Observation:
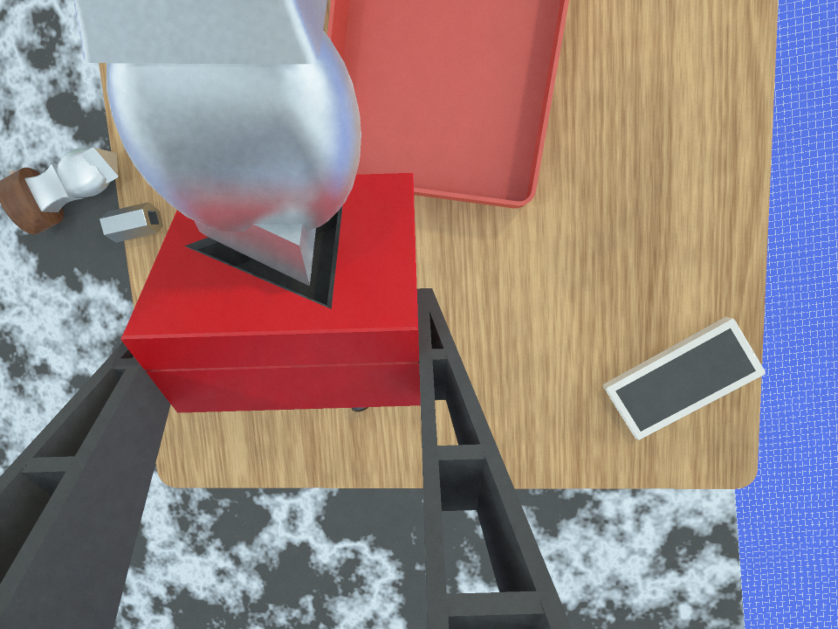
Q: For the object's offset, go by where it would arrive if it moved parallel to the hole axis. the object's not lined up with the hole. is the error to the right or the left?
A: to the left

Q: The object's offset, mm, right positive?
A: -1 mm

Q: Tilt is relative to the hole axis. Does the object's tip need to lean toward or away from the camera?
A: It needs to lean toward the camera.

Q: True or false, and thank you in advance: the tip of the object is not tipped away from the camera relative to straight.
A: False
